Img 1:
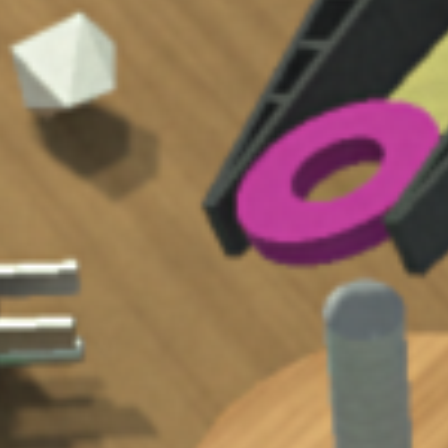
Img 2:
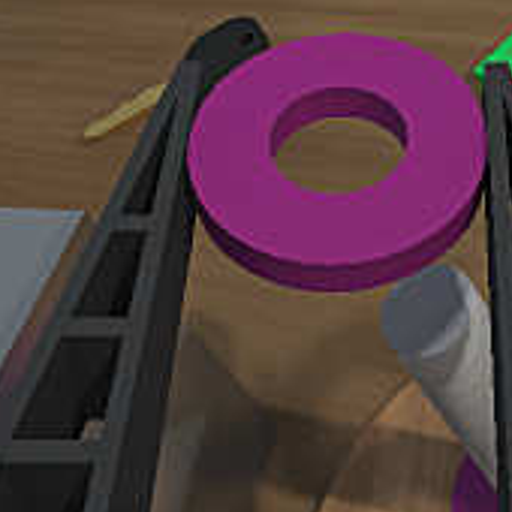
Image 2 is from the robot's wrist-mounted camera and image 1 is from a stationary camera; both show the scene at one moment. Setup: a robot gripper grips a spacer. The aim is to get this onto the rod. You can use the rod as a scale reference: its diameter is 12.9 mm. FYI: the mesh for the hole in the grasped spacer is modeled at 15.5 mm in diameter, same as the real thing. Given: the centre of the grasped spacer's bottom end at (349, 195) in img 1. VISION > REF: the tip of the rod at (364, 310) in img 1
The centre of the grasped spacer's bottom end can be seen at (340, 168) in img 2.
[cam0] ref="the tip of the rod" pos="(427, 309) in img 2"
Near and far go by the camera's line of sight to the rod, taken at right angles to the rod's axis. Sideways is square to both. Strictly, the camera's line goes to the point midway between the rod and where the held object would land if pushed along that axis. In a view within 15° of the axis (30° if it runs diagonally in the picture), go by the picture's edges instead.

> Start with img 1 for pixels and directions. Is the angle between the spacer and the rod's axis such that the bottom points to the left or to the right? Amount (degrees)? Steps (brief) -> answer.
Bottom at (349, 195)
10 mm back along its center line: (325, 144)
If it were straight, that would be at (346, 148)
The difference has a component of 20.6 px to the left
At about 6.58 px/mm, that's 20.6 / 6.58 = 3.1 mm
Its back end leans asin(3.1 / 10) = 18° that way, so its bottom points to the right
Answer: 18° right
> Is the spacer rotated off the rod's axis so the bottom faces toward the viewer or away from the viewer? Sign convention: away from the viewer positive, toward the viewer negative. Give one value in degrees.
-12
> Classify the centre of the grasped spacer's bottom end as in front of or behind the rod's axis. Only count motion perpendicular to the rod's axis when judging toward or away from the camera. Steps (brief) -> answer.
Img 1: bottom at (349, 195), rod at (364, 310)
Img 2: bottom at (340, 168), rod at (427, 309)
Let g be the gap along the axis, d the offset away from img 1's camera, and s the offset to the right in img 1
s ≈ -1.0 mm
In img 1 it looks 17.4 mm out along the axis: 0.68 g + 0.73 d = 17.4
In img 2 it looks 18.2 mm out along the axis: 0.63 g - 0.78 d - 0.08 s = 18.2
Solving: g = 27.1 mm, d = -1.4 mm
Answer: In front
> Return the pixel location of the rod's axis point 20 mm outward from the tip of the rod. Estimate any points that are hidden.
(358, 220)
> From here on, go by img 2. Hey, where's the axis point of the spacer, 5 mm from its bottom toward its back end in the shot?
(338, 138)
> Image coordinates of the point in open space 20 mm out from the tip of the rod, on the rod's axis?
(364, 217)
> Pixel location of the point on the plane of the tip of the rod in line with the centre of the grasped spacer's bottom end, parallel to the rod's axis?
(427, 296)
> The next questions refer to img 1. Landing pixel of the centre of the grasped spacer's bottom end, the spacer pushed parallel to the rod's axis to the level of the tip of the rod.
(357, 318)
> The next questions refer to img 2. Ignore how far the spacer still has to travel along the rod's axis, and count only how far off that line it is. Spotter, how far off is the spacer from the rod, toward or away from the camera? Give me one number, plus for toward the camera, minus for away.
-1.6 mm
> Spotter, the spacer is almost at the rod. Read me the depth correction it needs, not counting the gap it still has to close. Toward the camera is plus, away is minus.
+1.6 mm
